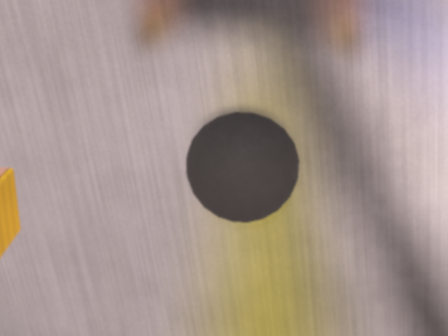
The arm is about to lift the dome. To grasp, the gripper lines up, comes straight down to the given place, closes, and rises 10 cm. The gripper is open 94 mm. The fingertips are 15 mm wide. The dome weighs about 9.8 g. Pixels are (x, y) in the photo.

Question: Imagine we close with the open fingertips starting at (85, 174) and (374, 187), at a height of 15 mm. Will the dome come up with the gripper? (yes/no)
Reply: no
